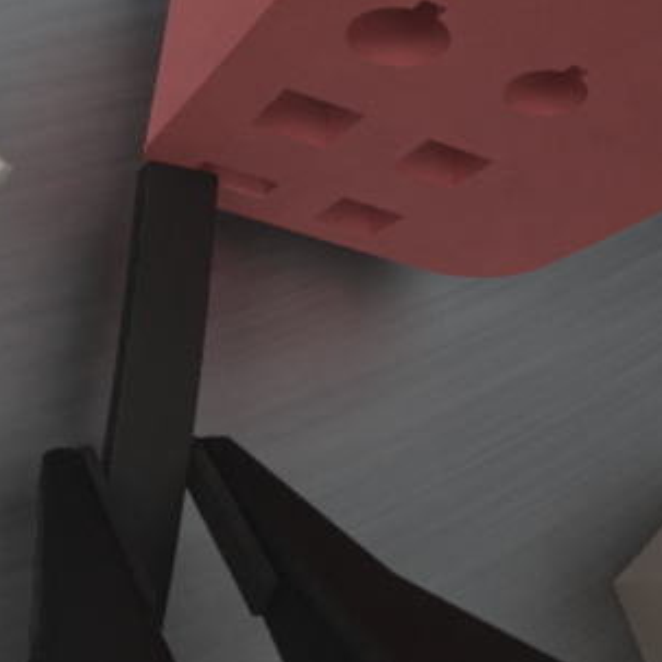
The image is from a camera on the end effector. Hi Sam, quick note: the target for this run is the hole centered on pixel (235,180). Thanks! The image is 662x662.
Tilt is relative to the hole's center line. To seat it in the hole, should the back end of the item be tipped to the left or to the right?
left
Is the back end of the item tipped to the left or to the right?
right
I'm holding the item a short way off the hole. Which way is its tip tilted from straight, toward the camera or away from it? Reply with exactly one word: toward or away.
toward
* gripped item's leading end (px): (178, 170)
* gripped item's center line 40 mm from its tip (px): (138, 504)
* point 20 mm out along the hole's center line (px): (207, 337)
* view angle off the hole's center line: 66°
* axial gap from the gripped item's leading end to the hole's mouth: 1 mm
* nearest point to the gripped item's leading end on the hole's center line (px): (234, 184)
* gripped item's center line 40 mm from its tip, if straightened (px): (106, 498)
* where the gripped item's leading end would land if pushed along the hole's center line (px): (179, 166)
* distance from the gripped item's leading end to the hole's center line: 7 mm
